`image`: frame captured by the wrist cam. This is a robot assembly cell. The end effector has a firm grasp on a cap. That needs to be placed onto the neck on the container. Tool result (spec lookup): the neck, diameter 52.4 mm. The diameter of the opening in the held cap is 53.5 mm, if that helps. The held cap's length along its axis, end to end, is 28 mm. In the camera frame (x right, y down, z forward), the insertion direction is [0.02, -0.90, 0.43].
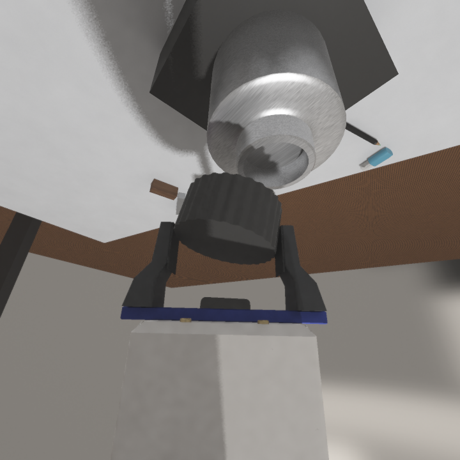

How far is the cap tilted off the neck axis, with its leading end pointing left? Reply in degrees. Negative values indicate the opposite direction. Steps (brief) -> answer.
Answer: Leading end at x=234, y=205
20 mm back along its center line: x=226, y=233
If it were straight, that would be at x=233, y=234
The difference has a component of 6.8 px left
At about 1.7 px/mm, that's 6.8 / 1.7 = 4.0 mm
Its rear end leans asin(4.0 / 20) = 12° that way, so its leading end points right
Final answer: -12
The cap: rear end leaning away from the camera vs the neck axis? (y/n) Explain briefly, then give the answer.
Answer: Leading end at x=234, y=205
20 mm back along its center line: x=226, y=233
If it were straight, that would be at x=233, y=234
The difference has a component of 0.6 px toward the camera
At about 0.73 px/mm, that's 0.6 / 0.73 = 0.8 mm
Its rear end leans asin(0.8 / 20) = 2° that way, so its leading end points away from the camera
Final answer: No
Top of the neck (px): x=275, y=167
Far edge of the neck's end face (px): x=273, y=189
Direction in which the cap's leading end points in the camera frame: [0.22, -0.87, 0.43]
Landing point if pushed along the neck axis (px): x=234, y=168
